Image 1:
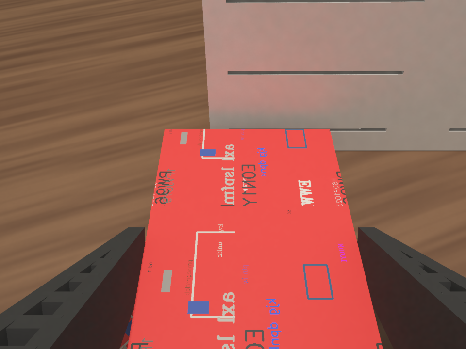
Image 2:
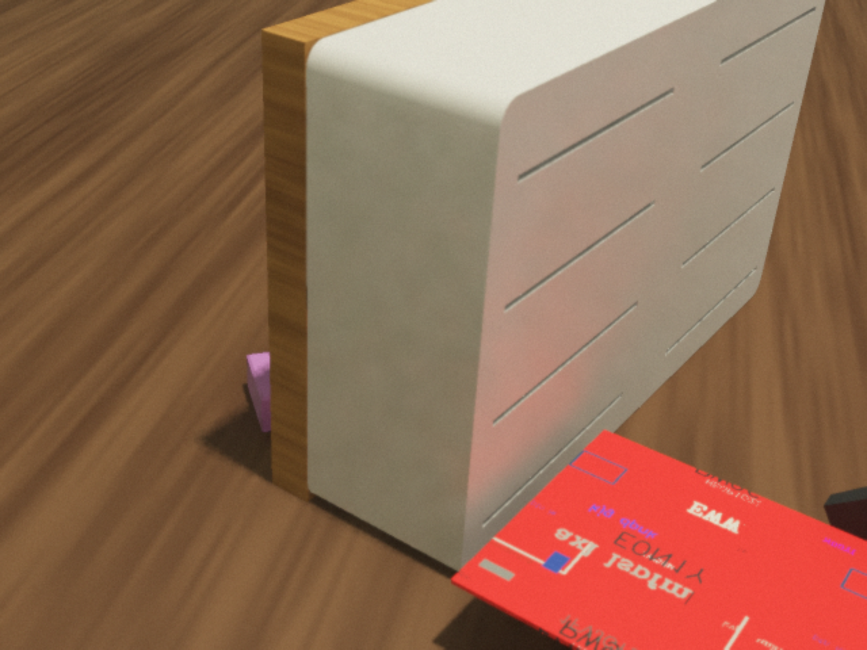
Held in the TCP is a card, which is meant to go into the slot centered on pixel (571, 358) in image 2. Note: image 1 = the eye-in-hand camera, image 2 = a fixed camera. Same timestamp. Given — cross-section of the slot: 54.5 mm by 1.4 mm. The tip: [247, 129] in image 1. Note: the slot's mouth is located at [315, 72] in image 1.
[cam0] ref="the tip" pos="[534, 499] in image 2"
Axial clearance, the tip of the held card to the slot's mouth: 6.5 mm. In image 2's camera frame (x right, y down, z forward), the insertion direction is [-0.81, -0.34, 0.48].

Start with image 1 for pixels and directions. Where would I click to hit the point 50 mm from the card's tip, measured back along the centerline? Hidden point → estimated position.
[251, 257]
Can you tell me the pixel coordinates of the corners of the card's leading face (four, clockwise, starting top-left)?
[168, 128], [325, 128], [325, 130], [169, 130]
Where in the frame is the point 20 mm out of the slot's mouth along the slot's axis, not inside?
[323, 112]
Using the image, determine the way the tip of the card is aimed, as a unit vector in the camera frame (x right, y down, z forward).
[0.00, -0.71, 0.71]
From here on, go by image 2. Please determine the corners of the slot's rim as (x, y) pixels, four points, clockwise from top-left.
[496, 417], [635, 302], [634, 307], [495, 424]
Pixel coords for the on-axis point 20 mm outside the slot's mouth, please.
[667, 397]
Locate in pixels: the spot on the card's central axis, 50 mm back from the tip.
[800, 625]
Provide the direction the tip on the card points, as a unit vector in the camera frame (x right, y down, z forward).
[-0.82, -0.34, 0.47]
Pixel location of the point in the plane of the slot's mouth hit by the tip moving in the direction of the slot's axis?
[504, 484]
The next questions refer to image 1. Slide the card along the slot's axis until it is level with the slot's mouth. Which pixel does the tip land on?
[246, 117]
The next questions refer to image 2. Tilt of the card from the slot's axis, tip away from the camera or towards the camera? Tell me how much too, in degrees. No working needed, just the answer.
towards, 1 degree
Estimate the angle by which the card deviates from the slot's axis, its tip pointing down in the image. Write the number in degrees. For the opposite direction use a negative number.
0
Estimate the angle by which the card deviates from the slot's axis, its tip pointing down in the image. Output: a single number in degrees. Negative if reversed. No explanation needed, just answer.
0
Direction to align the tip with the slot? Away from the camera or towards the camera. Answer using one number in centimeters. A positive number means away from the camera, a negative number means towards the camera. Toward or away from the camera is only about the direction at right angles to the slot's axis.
0.6
